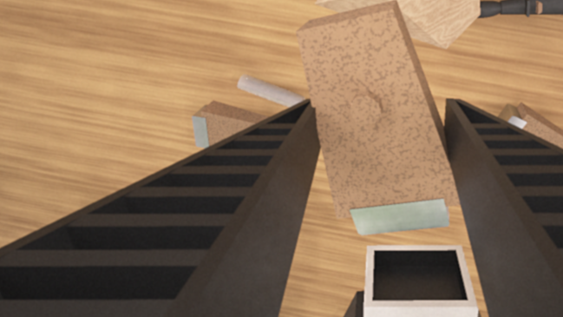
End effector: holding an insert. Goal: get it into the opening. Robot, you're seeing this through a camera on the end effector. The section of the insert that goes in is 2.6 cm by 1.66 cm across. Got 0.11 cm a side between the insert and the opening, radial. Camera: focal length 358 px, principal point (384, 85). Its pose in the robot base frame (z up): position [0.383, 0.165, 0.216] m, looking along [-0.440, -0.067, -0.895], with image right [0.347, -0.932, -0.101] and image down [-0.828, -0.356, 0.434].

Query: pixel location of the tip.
(405, 210)
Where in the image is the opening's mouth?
(417, 273)
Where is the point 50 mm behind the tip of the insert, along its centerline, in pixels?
(359, 56)
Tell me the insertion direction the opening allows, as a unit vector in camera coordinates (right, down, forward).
[0.00, 0.93, 0.36]
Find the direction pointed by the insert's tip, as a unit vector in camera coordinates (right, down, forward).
[0.25, 0.89, 0.39]
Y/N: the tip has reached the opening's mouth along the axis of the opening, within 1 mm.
no
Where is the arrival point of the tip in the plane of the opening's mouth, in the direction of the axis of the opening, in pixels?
(403, 268)
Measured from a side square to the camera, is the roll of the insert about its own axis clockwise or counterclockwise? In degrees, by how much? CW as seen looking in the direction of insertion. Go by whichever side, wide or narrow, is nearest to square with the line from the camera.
clockwise, 15 deg
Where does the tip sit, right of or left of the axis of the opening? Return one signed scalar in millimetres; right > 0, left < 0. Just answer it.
-4.4
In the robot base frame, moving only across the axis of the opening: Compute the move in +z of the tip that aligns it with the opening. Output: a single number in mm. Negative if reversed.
1.3
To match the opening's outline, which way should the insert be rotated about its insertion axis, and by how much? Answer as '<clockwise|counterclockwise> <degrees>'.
counterclockwise 7
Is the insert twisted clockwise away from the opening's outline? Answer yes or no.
Yes
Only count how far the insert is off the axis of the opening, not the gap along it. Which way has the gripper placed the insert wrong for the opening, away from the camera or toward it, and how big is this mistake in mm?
Away from the camera, 1.3 mm.
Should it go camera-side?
Yes.
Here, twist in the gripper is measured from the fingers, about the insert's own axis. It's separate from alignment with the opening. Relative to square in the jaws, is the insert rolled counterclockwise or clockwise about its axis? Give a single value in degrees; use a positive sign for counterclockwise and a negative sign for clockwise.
-7
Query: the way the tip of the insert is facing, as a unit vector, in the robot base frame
[-0.82, -0.57, 0.02]
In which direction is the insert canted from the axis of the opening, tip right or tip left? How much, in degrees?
right, 14 deg
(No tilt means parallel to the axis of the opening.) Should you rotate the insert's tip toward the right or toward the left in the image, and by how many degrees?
Toward the left, 14°
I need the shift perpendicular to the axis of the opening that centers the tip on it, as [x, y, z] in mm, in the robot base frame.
[1.7, -4.1, 1.3]
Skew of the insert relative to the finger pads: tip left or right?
right
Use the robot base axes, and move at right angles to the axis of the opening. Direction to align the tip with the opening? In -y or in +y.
-y
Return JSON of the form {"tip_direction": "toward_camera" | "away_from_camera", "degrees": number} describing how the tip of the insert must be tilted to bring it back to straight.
{"tip_direction": "toward_camera", "degrees": 4}
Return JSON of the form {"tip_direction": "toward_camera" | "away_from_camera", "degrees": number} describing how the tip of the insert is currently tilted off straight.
{"tip_direction": "away_from_camera", "degrees": 4}
